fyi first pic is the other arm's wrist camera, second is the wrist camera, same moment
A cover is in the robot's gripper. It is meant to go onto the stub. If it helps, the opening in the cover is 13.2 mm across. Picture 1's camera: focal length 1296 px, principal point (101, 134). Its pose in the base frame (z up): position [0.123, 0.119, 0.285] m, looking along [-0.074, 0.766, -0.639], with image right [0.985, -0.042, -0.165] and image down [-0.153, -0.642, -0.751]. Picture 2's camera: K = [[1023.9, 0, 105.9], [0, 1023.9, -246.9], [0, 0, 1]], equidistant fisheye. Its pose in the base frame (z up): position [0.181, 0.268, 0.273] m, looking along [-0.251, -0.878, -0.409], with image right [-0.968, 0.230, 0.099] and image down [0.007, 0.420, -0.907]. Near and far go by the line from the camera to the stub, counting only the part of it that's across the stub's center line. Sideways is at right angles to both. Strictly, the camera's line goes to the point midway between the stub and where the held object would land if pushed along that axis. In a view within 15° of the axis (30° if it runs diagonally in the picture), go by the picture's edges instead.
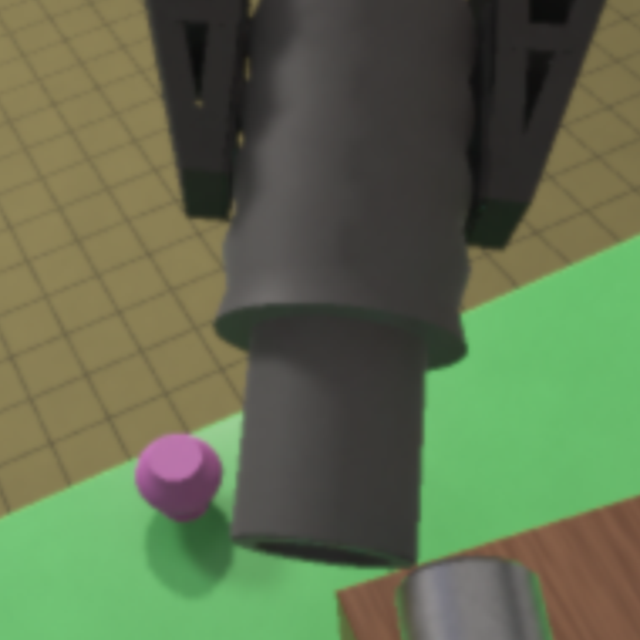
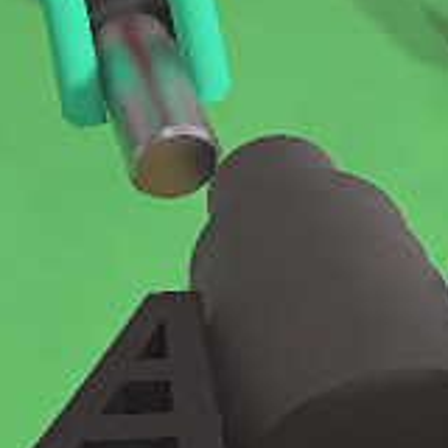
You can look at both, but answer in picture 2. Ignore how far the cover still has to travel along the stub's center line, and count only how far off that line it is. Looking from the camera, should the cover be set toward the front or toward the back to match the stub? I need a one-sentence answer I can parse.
It should be set toward the front.
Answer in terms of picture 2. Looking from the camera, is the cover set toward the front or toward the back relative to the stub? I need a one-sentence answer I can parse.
It is set toward the back.
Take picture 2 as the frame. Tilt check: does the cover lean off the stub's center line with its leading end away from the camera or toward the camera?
away
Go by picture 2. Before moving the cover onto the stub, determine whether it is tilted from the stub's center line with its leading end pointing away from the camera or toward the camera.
away
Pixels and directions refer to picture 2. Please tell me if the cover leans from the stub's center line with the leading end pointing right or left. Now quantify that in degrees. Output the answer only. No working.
right, 3°
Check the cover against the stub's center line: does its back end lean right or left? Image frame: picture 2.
left
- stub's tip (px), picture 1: (464, 579)
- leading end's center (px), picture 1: (322, 554)
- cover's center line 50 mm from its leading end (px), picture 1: (356, 90)
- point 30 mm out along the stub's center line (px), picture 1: (411, 304)
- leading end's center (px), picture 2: (273, 195)
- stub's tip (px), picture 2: (176, 167)
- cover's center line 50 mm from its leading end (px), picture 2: (356, 414)
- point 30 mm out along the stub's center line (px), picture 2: (241, 331)
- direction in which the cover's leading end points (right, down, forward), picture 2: [0.00, 0.00, 1.00]
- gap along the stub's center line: 4.5 mm
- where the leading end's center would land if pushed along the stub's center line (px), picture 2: (263, 174)
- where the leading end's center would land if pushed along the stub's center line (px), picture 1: (327, 600)
